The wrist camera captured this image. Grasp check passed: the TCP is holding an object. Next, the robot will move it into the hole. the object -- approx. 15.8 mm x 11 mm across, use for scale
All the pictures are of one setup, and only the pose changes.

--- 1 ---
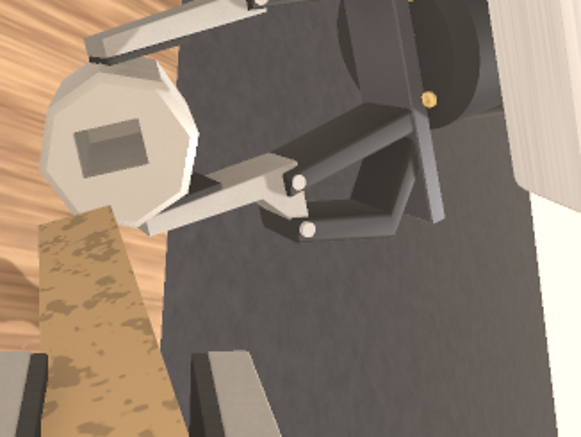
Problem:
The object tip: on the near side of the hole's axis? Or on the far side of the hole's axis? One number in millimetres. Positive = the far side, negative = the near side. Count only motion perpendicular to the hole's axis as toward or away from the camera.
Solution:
+12.2

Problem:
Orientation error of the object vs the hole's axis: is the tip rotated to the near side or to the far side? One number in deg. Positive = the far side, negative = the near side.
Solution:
+3

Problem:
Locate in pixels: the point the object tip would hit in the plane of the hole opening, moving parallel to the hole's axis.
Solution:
(88, 192)

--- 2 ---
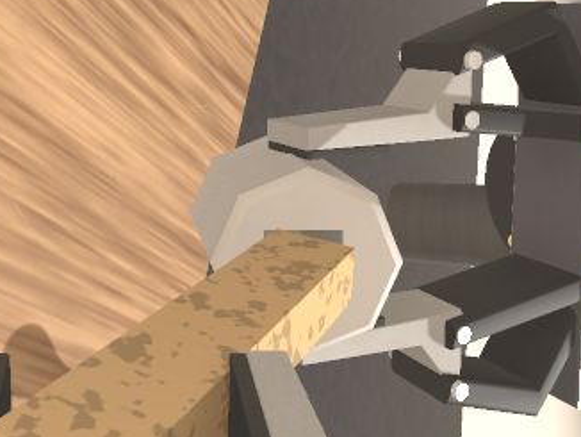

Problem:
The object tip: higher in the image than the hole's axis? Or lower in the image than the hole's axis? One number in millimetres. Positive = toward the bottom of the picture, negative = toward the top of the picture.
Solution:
-2.4

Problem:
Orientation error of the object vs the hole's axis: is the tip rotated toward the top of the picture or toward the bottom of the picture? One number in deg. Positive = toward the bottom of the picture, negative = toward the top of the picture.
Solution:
-1

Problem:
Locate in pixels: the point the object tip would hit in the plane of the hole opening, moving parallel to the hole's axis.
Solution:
(300, 246)

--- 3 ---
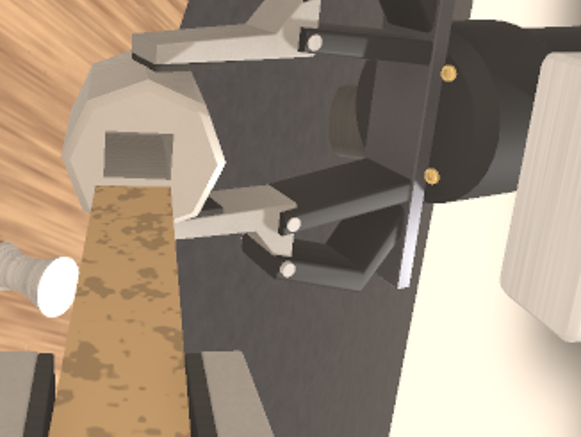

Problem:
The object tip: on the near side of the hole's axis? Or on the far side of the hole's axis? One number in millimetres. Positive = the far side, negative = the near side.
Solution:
+1.2

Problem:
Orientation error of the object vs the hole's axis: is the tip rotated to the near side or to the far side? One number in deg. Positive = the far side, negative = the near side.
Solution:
0

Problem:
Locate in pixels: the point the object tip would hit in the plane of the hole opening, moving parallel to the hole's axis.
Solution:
(130, 160)

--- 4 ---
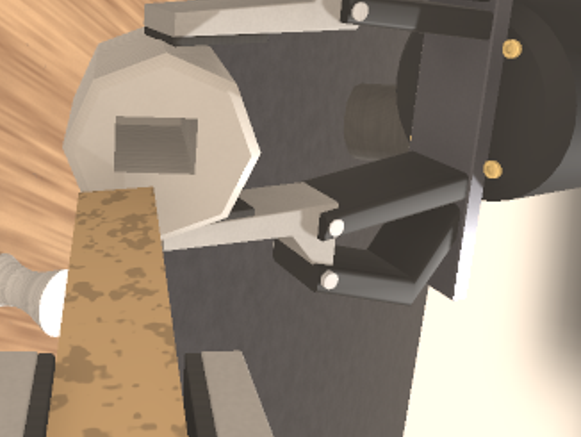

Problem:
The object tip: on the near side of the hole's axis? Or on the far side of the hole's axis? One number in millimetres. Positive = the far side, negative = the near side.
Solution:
+14.1

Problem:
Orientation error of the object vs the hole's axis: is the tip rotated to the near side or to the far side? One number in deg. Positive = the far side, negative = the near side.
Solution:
0

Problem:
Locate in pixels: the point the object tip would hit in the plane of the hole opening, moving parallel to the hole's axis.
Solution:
(118, 211)

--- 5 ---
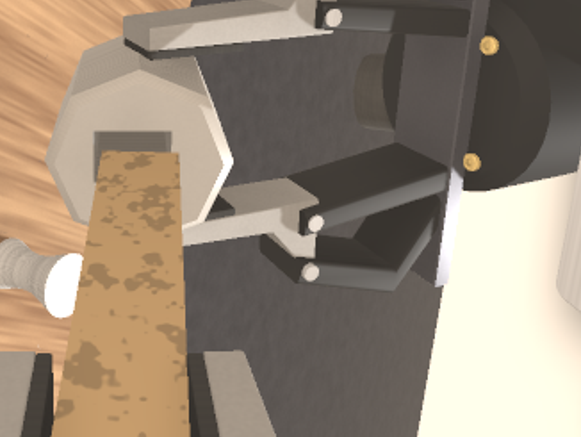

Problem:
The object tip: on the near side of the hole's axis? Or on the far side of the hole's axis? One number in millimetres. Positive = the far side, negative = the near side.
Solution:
+0.4

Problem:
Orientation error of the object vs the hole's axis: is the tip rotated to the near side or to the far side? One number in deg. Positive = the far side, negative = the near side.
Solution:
-6

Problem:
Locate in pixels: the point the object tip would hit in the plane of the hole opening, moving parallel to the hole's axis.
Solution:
(139, 158)

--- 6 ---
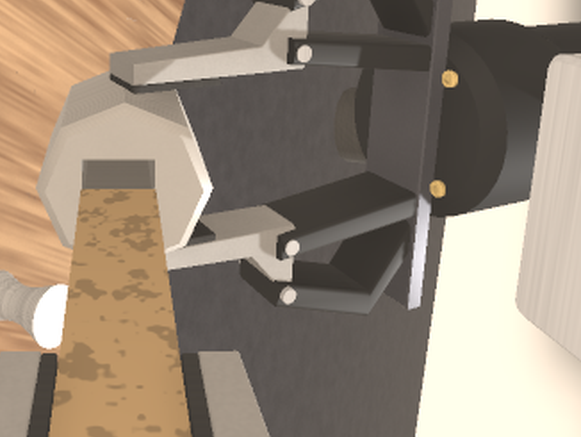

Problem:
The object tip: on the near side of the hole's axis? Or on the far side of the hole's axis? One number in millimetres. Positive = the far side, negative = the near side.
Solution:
0.0

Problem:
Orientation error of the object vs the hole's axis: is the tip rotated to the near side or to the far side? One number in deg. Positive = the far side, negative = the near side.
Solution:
0

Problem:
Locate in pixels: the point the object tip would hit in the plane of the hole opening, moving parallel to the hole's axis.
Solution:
(118, 184)

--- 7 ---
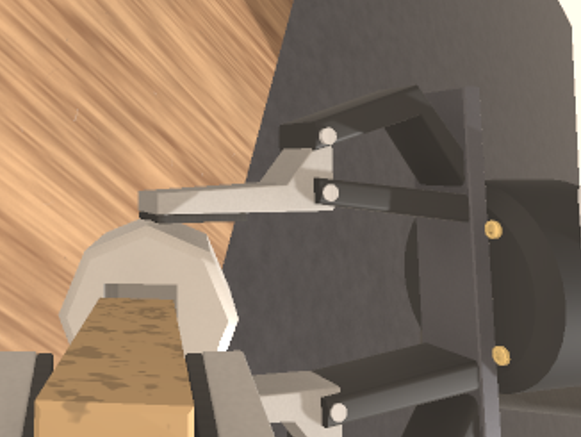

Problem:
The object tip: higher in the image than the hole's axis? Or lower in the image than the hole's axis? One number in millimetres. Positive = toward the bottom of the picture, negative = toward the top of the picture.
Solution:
+0.3

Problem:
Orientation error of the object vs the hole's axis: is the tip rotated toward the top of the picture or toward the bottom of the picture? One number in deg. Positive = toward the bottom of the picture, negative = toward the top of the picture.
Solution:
+4

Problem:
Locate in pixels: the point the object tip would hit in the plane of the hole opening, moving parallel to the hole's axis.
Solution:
(140, 312)

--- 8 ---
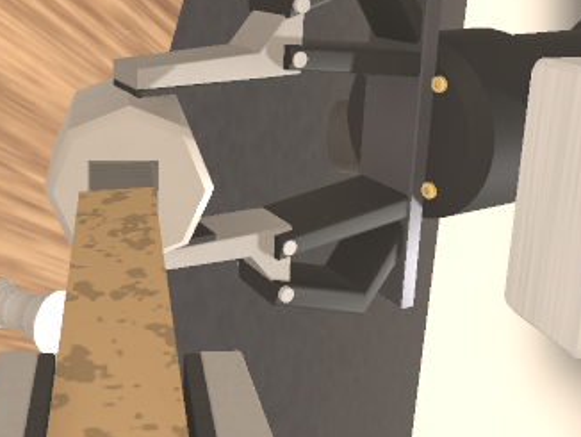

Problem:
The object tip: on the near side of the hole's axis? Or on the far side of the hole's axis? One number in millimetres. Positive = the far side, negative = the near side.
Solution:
-2.1

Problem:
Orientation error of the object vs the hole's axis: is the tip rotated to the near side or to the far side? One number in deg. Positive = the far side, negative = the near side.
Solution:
-1

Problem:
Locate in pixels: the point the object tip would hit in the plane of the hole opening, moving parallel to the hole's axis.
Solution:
(117, 177)
